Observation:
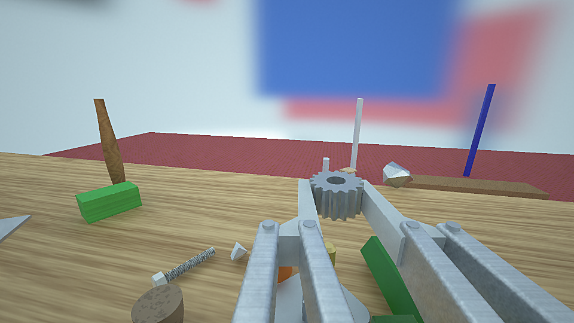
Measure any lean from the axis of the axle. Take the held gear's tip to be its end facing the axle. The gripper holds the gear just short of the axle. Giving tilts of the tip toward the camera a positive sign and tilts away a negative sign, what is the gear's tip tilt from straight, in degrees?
-2°
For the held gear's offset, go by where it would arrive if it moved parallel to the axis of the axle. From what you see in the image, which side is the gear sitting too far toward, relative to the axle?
The right
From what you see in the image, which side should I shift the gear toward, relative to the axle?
The left
